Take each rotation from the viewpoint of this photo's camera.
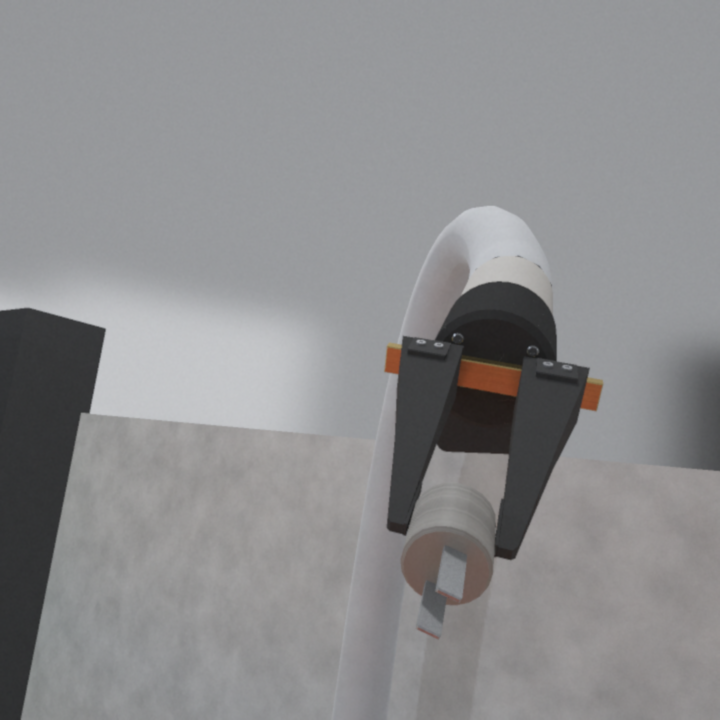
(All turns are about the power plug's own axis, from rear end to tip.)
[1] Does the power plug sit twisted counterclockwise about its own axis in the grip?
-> no
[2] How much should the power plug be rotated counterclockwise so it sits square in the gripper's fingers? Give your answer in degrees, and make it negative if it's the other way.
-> 15
